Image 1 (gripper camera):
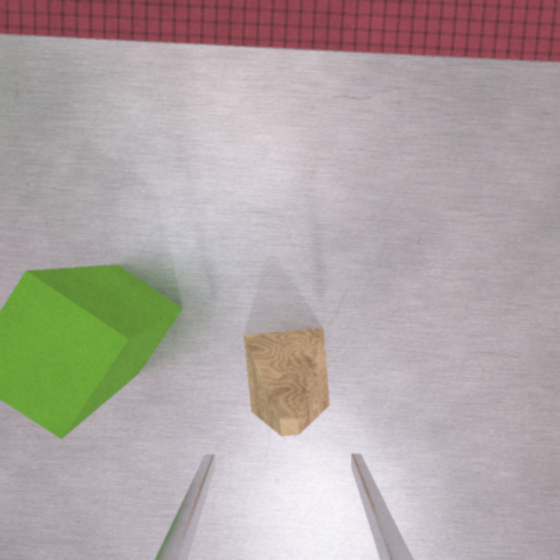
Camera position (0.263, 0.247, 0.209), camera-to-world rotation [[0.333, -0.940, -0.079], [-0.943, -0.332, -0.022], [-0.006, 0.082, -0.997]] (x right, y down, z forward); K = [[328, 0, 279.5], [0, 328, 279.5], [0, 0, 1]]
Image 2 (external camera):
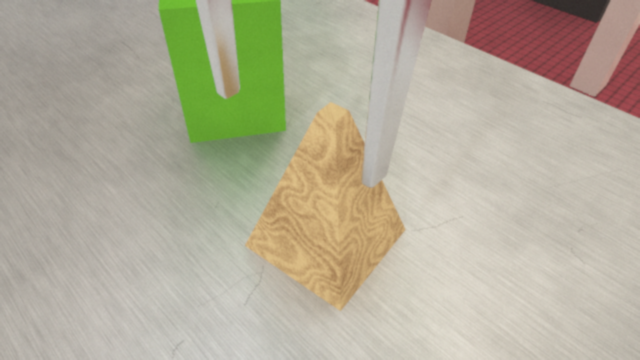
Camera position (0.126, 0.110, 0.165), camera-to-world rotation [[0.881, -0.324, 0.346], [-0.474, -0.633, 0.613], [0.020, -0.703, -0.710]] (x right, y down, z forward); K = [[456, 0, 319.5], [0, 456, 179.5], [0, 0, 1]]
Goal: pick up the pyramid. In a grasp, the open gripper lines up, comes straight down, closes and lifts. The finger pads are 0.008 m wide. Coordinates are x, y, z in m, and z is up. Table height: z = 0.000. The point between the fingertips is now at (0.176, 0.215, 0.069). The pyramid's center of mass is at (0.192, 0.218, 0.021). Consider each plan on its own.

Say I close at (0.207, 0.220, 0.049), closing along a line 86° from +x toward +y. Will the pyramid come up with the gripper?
No.

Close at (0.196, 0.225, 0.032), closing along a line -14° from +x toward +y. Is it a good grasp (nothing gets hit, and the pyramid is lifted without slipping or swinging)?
No

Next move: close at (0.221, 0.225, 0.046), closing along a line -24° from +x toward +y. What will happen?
A finger catches its edge, and pushes it aside.

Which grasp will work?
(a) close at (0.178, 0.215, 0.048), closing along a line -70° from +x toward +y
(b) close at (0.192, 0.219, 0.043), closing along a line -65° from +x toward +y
(b)

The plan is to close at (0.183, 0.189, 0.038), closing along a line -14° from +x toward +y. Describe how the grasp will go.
The fingers miss it, and close on air.

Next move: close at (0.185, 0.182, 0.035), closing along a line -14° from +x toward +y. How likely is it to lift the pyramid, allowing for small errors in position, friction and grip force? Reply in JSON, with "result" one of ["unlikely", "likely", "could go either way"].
{"result": "unlikely"}

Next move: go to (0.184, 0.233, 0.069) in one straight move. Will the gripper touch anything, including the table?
No

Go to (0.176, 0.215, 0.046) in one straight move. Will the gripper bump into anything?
No.

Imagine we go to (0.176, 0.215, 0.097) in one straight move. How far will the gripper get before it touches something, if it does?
All the way
